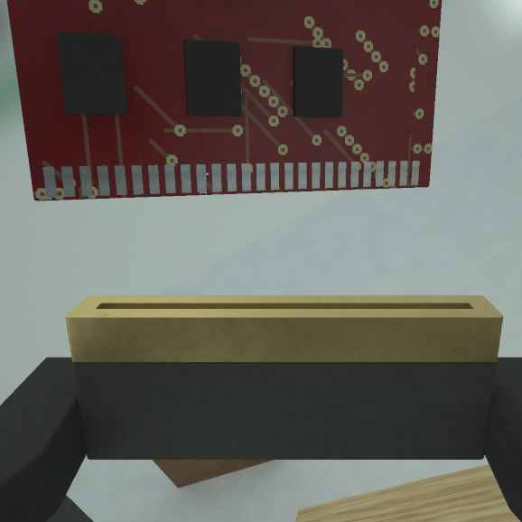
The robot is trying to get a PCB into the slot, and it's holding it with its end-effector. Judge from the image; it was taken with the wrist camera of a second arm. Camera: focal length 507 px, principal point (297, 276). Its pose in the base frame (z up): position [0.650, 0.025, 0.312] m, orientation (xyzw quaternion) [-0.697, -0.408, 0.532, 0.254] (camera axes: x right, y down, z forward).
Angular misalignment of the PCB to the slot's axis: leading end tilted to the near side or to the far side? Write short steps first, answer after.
If it were straight, the PCB would be seen about 81° from end-on
It's seen about 84° from end-on
Its back end leans 84 - 81 = 3° to the far side, so its leading end points to the near side
So: Near side

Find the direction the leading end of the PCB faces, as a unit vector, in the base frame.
[0.04, -0.54, -0.84]

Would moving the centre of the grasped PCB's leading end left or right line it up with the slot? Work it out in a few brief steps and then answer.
Leading end at (254, 192), slot at (284, 305)
Gap along the axis ≈ 16.8 mm
Pushed straight in, it lands at (257, 306)
Its miss has a component of 27.3 px left
Scale that way ≈ 6.76 px/mm
Offset = 27.3 / 6.76 = 4.0 mm
So: Right

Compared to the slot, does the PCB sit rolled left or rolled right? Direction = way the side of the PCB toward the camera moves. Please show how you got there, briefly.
Across its leading end, its midline runs from (41, 200) to (422, 186)
Matched to the slot, that would run from (61, 192) to (447, 192)
So it's rolled about 19° right
So: Right

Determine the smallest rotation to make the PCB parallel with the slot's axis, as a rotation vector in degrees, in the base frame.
[0, 3, -2]
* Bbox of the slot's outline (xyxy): [96, 302, 473, 308]
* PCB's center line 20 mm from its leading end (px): (251, 34)
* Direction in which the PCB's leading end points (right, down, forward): [0.00, 0.96, 0.26]
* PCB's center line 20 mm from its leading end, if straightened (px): (250, 33)
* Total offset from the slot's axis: 4.0 mm
